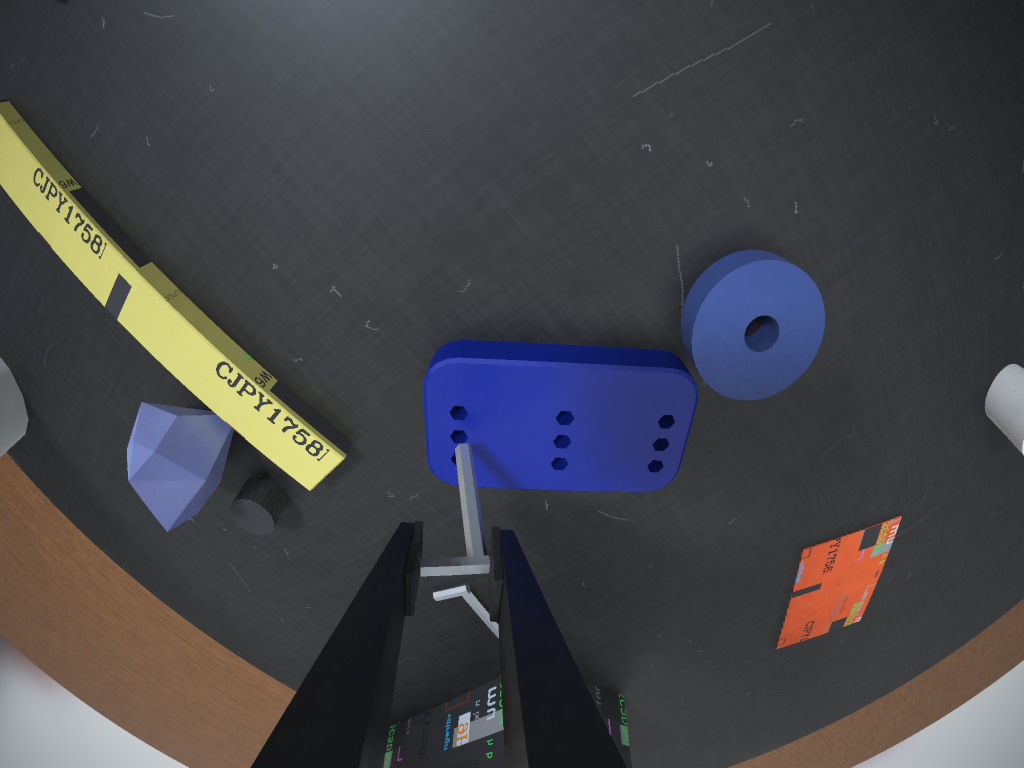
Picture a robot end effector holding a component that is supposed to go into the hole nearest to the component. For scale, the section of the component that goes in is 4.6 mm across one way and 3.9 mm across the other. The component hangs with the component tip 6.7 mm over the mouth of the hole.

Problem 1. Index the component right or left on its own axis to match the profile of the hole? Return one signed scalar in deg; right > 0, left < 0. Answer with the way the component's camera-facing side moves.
-4
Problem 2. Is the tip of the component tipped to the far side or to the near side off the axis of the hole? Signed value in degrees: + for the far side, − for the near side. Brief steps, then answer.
If it were straight, the component would be seen about 37° from end-on
It's seen about 46° from end-on
Its rear end leans 46 - 37 = 9° to the far side, so its tip points to the near side
So: -9
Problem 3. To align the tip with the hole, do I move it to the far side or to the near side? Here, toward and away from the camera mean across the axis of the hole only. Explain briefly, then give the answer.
Tip at x=463, y=447, hole at x=459, y=437
Gap along the axis ≈ 6.7 mm
Pushed straight in, it lands at x=465, y=433
Its miss has a component of 4.3 px to the near side
Scale that way ≈ 2.91 px/mm
Offset = 4.3 / 2.91 = 1.5 mm
So: Far side
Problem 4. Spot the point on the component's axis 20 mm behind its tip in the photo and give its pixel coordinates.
x=470, y=506
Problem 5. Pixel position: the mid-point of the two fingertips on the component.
x=456, y=543
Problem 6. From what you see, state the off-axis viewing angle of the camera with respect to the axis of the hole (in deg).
35
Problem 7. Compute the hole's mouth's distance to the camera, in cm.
14.2 cm
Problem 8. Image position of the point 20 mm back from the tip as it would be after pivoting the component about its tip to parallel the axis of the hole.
x=455, y=497
